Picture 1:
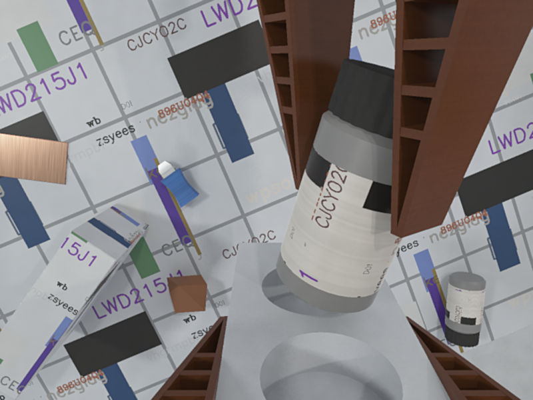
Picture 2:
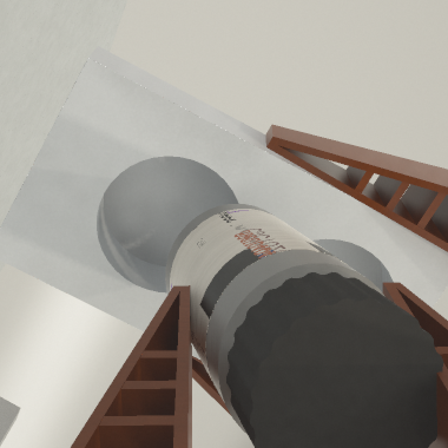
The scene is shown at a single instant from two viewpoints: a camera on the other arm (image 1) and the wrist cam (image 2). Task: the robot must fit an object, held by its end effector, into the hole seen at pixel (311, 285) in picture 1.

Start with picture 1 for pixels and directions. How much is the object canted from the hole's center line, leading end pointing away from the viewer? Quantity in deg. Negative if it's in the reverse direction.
4
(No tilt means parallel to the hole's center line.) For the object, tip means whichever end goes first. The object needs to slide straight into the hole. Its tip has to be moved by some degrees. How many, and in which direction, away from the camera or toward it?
4 degrees, toward the camera.
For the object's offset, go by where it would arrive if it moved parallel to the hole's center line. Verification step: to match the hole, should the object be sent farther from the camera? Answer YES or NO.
YES
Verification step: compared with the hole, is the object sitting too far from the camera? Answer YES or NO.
NO
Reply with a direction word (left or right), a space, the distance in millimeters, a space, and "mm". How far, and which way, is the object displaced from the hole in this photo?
right 3.7 mm
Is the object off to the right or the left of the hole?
It's off to the right.
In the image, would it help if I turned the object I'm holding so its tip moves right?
Yes
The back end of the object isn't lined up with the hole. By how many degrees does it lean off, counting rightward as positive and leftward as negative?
+15°
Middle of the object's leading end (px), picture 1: [323, 281]
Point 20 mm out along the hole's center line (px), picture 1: [313, 232]
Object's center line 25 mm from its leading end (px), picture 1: [351, 209]
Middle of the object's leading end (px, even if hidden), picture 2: [231, 269]
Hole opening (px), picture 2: [169, 226]
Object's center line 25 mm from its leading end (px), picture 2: [267, 309]
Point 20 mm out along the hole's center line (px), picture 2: [166, 264]
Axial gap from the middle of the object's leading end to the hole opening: 10.5 mm
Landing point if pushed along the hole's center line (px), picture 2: [229, 249]
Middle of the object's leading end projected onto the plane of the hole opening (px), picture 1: [321, 311]
